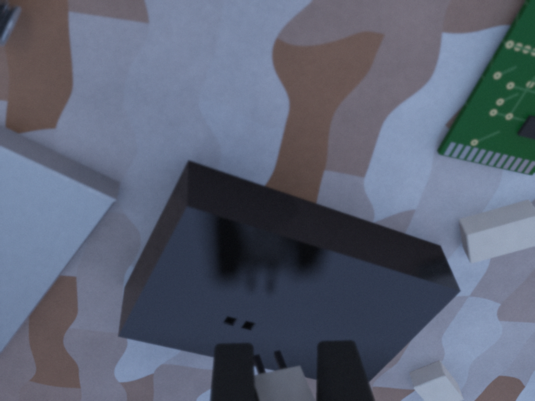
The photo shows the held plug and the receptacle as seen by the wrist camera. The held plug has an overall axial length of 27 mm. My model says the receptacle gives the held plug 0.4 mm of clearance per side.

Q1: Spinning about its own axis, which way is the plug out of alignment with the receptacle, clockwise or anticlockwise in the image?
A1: It's out anticlockwise.
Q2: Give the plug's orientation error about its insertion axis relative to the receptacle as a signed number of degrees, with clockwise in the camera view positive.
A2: -26°
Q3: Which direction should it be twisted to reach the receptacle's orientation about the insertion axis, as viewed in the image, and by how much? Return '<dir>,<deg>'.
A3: clockwise,26
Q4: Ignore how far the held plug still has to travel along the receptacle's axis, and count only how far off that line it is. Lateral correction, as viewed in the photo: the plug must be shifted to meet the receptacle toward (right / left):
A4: Left
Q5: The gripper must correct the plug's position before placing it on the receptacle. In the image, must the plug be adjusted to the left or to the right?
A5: To the left
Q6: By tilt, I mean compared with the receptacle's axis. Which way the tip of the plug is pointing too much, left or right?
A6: It points too much to the left.
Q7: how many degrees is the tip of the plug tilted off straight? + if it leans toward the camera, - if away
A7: -12°
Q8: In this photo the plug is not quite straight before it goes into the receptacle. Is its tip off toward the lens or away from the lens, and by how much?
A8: Away from the lens, 12°
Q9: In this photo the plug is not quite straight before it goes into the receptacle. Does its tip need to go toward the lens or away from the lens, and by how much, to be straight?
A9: Toward the lens, 12°
